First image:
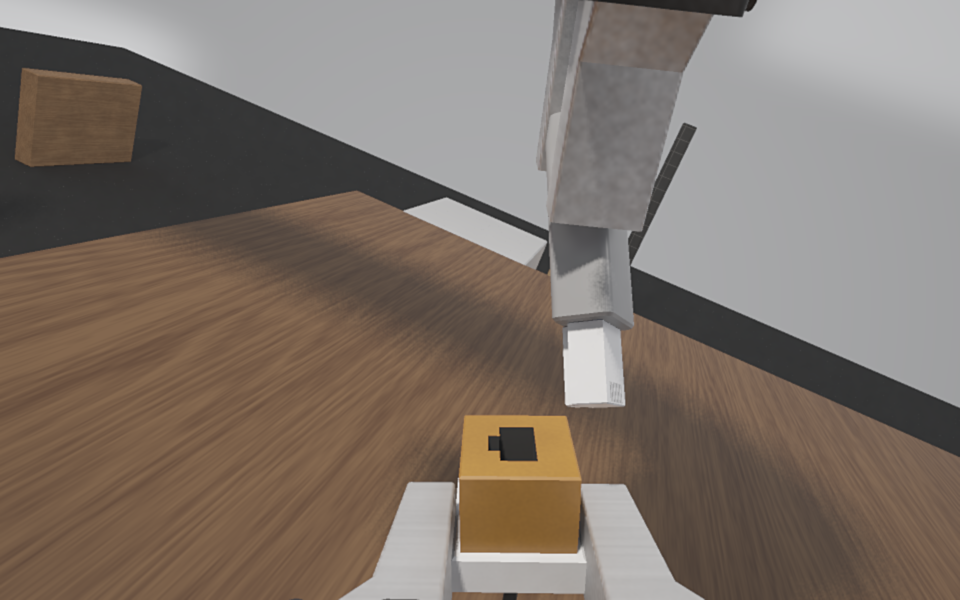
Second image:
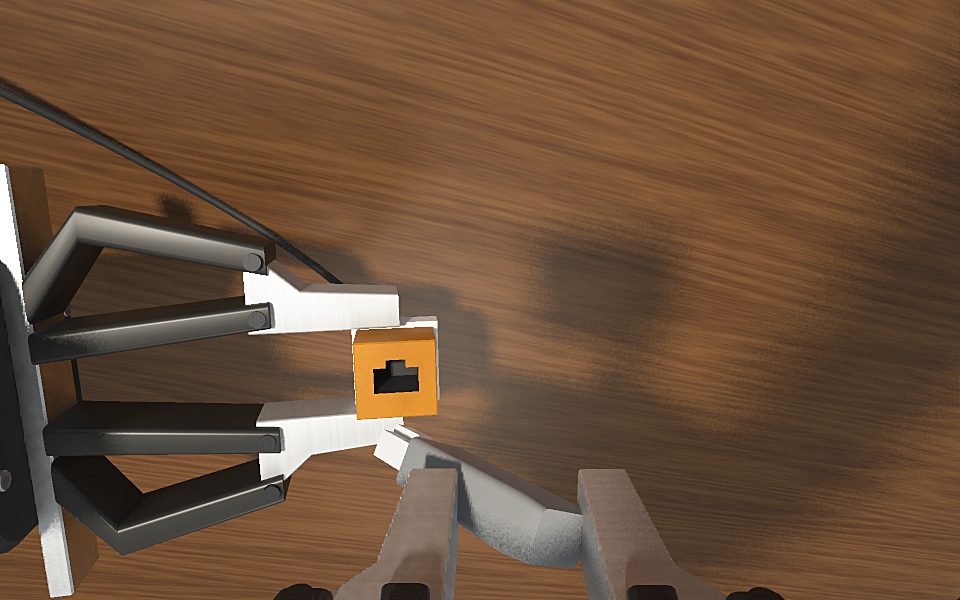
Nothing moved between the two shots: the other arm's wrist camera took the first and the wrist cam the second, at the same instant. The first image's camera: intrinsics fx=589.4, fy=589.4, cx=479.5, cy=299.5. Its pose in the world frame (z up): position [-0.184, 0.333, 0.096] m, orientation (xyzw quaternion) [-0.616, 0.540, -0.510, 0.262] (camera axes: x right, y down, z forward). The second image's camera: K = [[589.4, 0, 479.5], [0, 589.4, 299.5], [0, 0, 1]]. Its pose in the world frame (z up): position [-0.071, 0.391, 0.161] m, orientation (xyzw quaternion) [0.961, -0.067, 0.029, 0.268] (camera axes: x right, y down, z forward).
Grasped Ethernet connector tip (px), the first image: (598, 405)
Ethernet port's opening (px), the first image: (517, 443)
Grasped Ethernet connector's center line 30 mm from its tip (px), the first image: (590, 250)
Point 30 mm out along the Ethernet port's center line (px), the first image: (520, 292)
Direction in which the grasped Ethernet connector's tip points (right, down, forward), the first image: [0.01, 0.97, -0.23]
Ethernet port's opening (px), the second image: (396, 380)
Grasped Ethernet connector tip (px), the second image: (395, 445)
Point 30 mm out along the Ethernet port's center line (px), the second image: (396, 423)
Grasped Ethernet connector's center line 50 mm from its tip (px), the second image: (534, 524)
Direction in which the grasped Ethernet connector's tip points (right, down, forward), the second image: [-0.64, -0.11, 0.76]
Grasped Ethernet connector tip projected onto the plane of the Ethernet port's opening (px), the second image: (395, 432)
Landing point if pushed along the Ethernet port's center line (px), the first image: (596, 445)
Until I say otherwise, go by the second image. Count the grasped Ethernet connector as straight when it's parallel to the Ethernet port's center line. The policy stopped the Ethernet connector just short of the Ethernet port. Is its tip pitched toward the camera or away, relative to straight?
Its tip is pitched away from the camera.
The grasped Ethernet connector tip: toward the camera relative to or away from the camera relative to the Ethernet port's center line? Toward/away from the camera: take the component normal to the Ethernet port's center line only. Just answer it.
Away
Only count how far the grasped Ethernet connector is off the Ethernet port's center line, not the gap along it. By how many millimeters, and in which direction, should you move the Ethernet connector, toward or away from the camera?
14.8 mm toward the camera
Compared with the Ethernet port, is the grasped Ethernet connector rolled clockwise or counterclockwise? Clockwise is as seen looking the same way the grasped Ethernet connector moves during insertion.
Clockwise
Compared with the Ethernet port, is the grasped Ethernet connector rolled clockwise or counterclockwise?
Clockwise
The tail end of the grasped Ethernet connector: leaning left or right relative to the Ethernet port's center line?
Right
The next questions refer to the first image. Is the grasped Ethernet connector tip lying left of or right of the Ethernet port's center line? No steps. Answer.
Right
